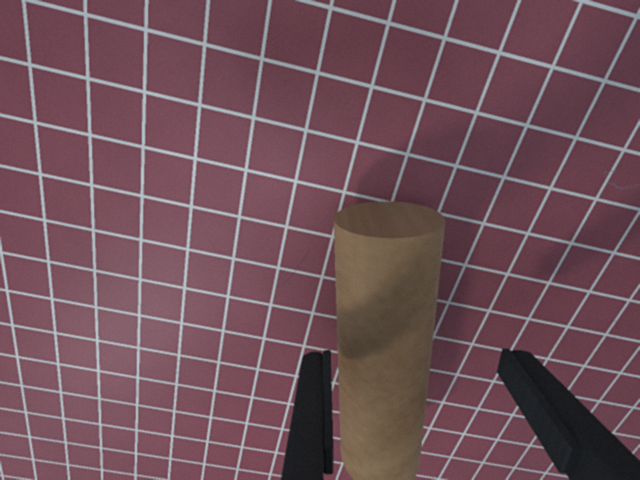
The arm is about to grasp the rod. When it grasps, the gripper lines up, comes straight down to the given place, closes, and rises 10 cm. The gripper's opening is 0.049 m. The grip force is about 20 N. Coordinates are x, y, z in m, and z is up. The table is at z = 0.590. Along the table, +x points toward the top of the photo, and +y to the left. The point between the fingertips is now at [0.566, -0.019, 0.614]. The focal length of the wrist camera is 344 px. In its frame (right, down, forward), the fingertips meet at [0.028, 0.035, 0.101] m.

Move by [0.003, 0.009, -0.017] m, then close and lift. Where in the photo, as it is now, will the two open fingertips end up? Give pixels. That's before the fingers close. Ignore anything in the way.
[302, 317] and [448, 316]

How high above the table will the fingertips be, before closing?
0.007 m

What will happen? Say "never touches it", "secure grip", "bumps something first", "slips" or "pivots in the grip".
secure grip
